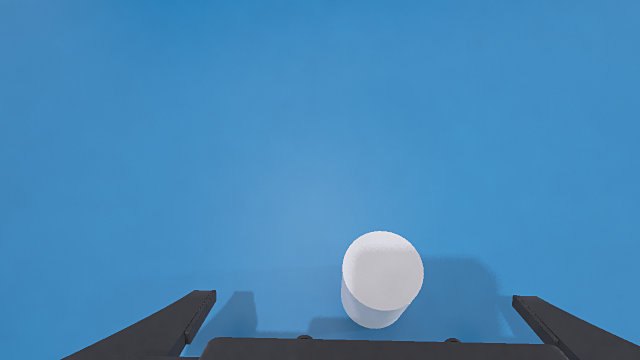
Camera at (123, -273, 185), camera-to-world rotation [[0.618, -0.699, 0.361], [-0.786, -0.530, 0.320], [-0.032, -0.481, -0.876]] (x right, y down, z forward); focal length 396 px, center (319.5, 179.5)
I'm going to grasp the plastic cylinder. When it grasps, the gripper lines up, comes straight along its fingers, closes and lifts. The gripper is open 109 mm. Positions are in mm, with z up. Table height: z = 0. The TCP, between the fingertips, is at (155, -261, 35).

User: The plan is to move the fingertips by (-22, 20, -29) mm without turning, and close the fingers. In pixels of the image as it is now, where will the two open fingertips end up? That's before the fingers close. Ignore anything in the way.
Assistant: (166, 322) and (418, 327)

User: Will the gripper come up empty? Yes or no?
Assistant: Yes
